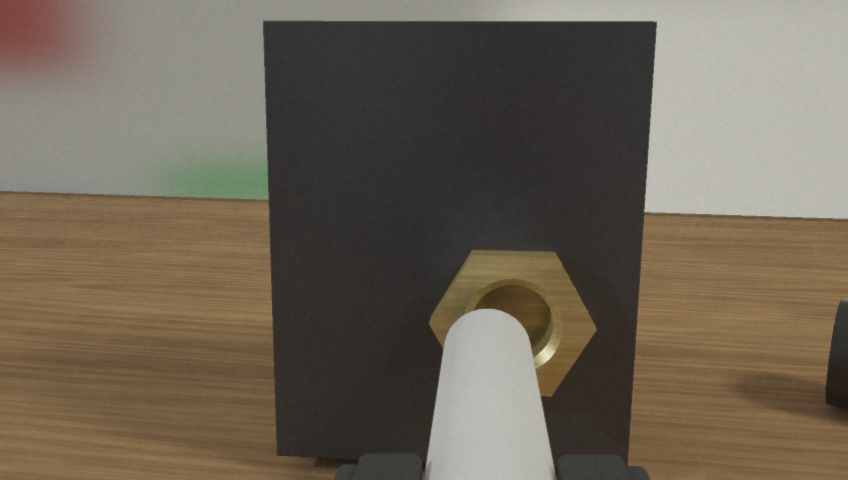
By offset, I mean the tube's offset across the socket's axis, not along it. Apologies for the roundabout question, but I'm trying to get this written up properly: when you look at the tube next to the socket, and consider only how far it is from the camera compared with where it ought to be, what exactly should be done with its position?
Move it closer to the camera

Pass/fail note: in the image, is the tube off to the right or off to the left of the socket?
Off to the left

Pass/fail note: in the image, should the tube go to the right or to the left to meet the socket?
To the right
